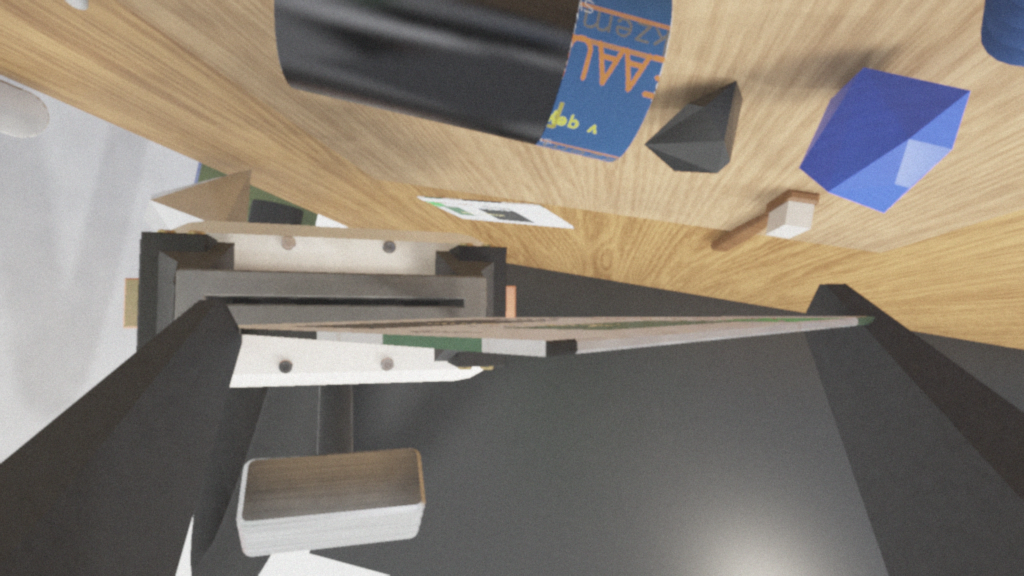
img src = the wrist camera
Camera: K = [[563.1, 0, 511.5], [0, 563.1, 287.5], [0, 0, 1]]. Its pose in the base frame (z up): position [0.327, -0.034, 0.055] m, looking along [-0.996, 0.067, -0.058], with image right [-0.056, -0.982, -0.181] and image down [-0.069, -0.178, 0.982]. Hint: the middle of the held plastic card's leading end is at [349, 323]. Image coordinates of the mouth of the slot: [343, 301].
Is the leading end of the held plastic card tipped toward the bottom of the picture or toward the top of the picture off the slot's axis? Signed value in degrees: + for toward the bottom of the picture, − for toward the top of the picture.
1
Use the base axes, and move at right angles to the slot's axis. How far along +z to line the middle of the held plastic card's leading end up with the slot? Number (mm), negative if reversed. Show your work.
Move right ≈ -1.0 mm, along [-0.36, -0.92, -0.18]
Move toward the bottom of the picture ≈ -4.7 mm, along [-0.03, -0.18, 0.98]
z: -1.0 × -0.18 + -4.7 × 0.98 = -4.4 mm
Final answer: -4.4
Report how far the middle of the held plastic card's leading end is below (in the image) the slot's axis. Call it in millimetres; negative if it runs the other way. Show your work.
Leading end at [349, 323], slot at [343, 301]
Gap along the axis ≈ 10.9 mm
Pushed straight in, it lands at [347, 322]
Its miss has a component of 21.1 px toward the bottom of the picture
Scale that way ≈ 4.51 px/mm
Offset = 21.1 / 4.51 = 4.7 mm
Final answer: 4.7
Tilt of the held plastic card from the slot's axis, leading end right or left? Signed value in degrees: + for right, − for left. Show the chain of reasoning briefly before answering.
Leading end at [349, 323]
50 mm back along its center line: [506, 325]
If it were straight, that would be at [361, 335]
The difference has a component of 149.6 px right
At about 7.78 px/mm, that's 149.6 / 7.78 = 19.2 mm
Its rear end leans asin(19.2 / 50) = 23° that way, so its leading end points left
Final answer: -23
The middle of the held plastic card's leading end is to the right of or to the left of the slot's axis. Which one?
Right
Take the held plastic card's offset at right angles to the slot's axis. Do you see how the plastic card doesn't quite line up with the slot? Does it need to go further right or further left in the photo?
It needs to go further left.
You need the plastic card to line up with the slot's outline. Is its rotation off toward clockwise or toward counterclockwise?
It's off toward counterclockwise.
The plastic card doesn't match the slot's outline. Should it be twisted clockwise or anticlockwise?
clockwise
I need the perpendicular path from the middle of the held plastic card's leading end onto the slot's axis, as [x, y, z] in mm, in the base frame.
[0.5, 1.8, -4.4]
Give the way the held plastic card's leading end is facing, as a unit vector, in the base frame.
[-0.72, 0.68, 0.12]
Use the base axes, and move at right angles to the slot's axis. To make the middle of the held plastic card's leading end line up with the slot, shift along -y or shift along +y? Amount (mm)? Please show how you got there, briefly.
Move right ≈ -1.0 mm, along [-0.36, -0.92, -0.18]
Move toward the bottom of the picture ≈ -4.7 mm, along [-0.03, -0.18, 0.98]
y: -1.0 × -0.92 + -4.7 × -0.18 = 1.8 mm
Final answer: +y, 1.8 mm
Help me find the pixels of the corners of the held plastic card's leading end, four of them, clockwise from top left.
[209, 326], [453, 317], [453, 321], [209, 331]
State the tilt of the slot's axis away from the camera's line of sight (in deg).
1 degree
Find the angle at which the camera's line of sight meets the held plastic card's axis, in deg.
24 degrees
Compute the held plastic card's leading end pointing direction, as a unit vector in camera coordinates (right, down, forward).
[-0.65, 0.04, 0.76]
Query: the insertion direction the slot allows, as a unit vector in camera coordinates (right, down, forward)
[-0.30, 0.03, 0.95]
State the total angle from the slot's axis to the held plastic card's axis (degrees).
23 degrees
